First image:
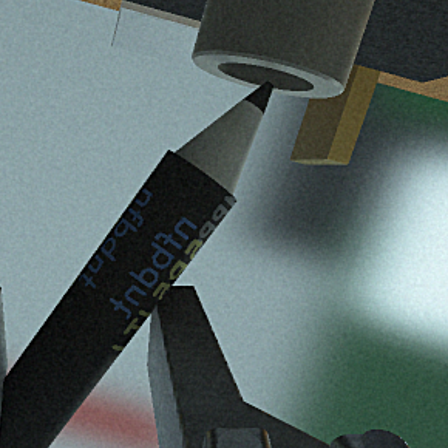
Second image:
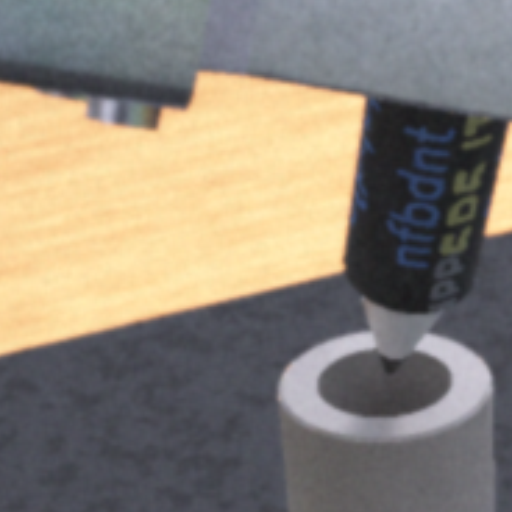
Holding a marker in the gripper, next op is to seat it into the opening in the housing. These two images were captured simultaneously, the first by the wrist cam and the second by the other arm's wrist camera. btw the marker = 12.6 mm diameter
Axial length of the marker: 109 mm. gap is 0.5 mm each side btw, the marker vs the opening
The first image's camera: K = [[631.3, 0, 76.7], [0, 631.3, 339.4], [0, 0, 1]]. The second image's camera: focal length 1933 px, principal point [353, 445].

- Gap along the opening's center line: 0 mm
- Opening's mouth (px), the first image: [264, 77]
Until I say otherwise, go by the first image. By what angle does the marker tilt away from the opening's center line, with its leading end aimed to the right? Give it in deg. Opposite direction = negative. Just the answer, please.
21
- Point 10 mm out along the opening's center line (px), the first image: [242, 150]
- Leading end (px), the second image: [390, 369]
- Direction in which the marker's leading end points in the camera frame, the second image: [-0.10, 0.61, 0.79]
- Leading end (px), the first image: [270, 83]
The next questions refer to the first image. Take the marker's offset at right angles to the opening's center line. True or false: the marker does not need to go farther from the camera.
True
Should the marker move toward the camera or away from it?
toward
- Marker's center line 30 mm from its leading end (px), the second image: [430, 149]
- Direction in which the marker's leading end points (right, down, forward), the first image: [0.58, -0.78, -0.24]
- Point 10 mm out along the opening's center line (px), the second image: [379, 292]
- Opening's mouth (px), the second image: [384, 381]
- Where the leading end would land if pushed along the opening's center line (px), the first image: [271, 81]
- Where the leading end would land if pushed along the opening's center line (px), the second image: [390, 372]
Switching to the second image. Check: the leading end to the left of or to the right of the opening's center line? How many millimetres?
Right, 1 mm
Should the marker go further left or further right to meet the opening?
left
